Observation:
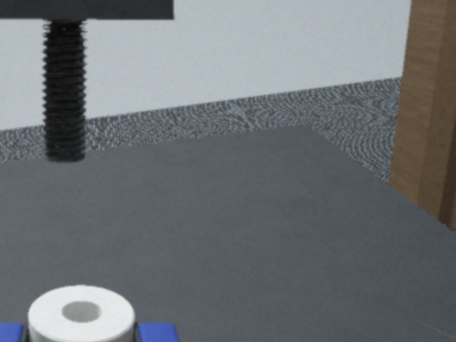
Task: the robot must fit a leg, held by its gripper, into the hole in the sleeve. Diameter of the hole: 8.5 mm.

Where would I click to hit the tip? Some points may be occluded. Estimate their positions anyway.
[64, 157]
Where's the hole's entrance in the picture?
[81, 311]
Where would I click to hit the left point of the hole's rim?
[61, 311]
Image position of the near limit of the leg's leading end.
[63, 163]
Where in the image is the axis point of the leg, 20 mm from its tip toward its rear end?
[64, 40]
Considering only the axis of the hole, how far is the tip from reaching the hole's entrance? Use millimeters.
31.6 mm
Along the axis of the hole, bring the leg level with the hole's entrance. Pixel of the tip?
[64, 305]
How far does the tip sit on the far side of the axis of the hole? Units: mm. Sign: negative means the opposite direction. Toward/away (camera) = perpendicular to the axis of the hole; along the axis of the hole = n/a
2.0
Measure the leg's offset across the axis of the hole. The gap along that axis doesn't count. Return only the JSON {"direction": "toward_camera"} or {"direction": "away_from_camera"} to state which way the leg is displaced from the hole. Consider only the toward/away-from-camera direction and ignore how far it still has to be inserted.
{"direction": "away_from_camera"}
